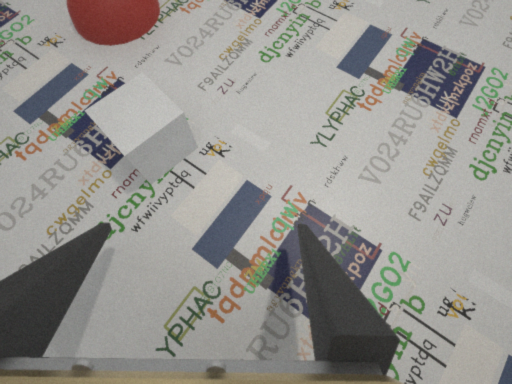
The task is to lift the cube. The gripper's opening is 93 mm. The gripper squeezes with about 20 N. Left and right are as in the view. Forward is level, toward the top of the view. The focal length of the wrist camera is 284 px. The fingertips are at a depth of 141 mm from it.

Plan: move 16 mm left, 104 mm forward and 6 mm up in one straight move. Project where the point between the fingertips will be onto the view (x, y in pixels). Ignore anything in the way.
(186, 55)

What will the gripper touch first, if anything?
The cube

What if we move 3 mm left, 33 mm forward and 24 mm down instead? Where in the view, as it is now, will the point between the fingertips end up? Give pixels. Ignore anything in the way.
(209, 184)

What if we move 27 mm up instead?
(191, 210)

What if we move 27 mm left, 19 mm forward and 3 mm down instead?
(157, 192)
